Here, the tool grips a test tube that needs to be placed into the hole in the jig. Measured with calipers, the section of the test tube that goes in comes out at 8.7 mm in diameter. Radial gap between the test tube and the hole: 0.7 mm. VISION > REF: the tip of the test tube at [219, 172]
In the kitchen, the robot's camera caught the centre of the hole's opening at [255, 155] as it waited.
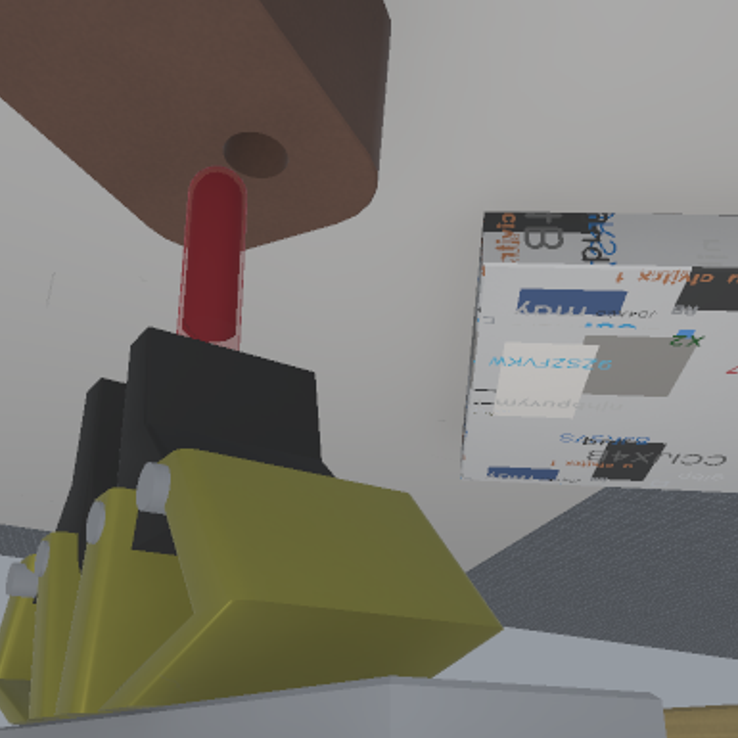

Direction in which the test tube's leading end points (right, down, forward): [0.00, -0.93, 0.36]
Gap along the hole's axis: 4.9 mm
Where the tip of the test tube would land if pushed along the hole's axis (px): [224, 147]
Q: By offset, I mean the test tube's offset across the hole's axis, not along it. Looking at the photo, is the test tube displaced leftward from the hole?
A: Yes
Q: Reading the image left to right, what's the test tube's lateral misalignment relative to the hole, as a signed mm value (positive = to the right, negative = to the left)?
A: -4.9 mm
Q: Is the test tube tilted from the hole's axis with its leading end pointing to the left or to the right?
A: Left
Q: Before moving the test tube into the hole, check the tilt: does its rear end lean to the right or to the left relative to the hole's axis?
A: Right
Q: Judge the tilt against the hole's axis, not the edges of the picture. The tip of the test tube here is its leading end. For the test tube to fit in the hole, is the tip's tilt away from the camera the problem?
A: No
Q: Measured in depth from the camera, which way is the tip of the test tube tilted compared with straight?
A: Toward the camera
